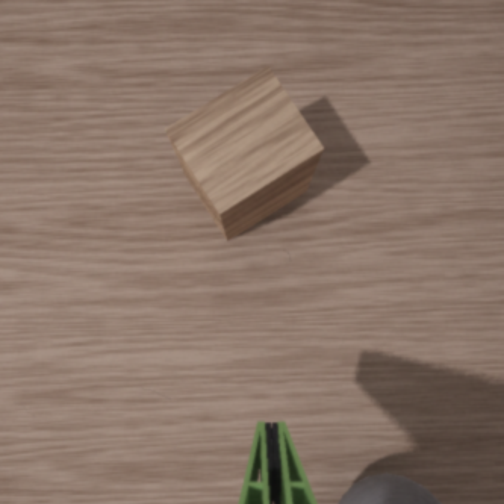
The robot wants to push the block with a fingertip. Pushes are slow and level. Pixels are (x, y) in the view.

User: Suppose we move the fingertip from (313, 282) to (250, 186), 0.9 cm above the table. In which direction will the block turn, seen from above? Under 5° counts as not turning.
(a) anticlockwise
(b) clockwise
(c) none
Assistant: c
